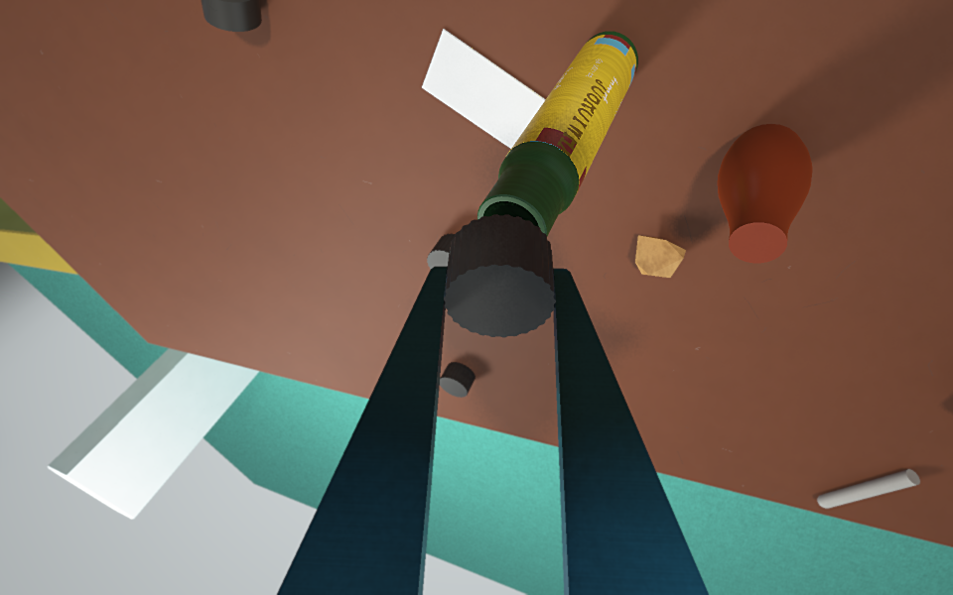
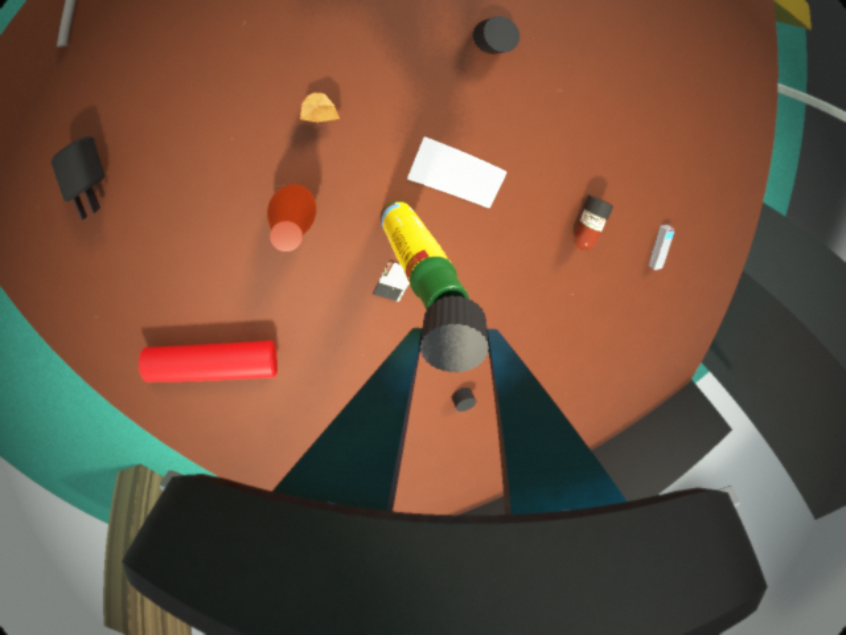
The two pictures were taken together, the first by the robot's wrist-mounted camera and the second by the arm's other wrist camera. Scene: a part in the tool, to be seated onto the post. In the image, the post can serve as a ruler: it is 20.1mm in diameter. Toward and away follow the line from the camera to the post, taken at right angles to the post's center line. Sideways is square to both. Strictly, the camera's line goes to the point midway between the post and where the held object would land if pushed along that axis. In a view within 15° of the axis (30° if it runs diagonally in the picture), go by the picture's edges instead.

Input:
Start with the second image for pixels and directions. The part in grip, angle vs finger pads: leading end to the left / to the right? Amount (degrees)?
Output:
0°
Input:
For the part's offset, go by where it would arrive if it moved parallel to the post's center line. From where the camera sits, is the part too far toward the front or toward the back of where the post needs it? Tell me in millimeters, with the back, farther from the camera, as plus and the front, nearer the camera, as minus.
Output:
-0.7 mm
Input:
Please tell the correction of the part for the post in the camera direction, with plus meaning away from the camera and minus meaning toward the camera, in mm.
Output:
+0.7 mm
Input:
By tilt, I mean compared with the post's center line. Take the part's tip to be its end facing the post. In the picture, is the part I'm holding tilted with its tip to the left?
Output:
No
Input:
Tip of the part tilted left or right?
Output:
Right
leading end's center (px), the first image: (500, 254)
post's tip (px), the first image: (510, 226)
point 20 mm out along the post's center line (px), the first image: (481, 275)
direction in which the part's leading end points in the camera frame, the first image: [0.05, -0.75, 0.66]
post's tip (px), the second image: (448, 305)
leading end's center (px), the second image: (454, 321)
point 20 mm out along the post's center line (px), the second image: (465, 334)
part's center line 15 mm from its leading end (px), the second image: (454, 346)
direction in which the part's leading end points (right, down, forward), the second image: [0.08, -0.64, 0.77]
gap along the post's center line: 11.1 mm
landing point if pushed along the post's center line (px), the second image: (446, 305)
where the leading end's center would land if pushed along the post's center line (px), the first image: (515, 228)
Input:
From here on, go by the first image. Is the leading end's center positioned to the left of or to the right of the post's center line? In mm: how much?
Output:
right, 1.3 mm
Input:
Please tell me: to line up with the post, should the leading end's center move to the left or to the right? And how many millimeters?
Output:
left, 1.3 mm
